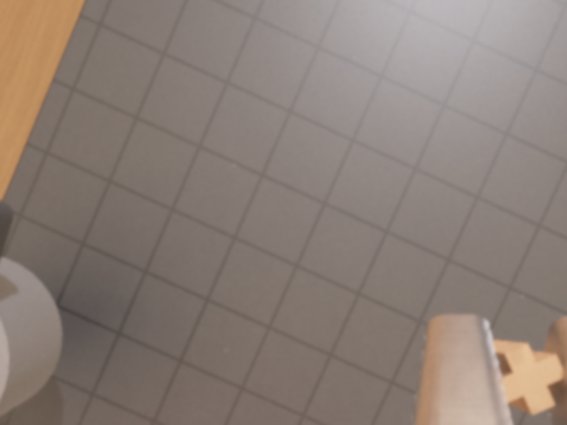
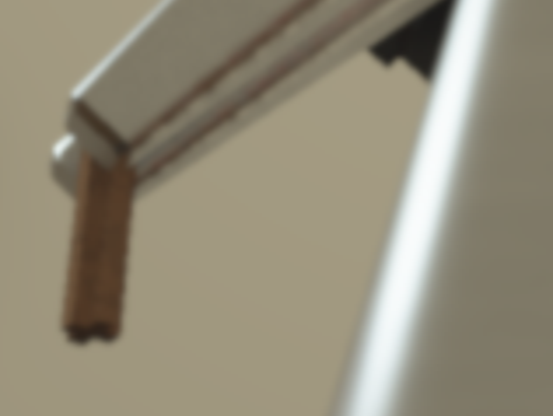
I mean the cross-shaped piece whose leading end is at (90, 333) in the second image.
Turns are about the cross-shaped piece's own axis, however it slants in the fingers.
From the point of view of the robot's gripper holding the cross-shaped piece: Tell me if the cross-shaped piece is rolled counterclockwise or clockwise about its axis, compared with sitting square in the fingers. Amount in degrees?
24 deg counterclockwise

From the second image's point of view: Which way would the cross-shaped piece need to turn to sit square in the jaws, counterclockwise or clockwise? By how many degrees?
24 deg counterclockwise

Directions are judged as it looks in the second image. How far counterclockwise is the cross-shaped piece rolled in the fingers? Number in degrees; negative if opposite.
-24

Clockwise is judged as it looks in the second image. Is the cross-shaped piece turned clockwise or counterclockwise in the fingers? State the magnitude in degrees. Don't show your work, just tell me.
24 deg clockwise
